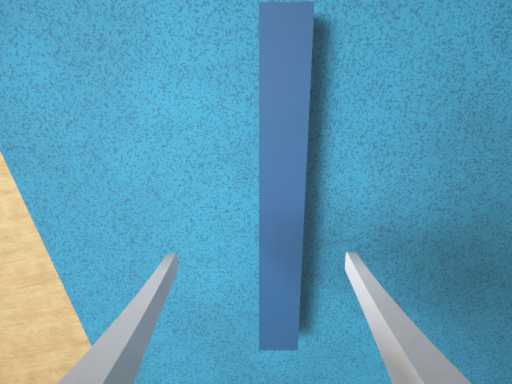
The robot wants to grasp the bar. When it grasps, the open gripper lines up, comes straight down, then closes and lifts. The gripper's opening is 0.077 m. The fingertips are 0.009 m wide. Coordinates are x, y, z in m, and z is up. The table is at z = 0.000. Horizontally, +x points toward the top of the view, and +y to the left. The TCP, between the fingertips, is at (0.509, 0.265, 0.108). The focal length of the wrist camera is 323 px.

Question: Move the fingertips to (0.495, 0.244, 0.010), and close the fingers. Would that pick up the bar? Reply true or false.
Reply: true

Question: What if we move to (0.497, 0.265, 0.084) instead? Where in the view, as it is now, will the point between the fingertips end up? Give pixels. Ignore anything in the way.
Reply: (260, 255)

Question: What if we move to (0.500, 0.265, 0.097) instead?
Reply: (260, 264)

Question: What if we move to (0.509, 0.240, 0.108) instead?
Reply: (315, 260)

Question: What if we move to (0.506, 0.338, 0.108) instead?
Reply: (103, 264)
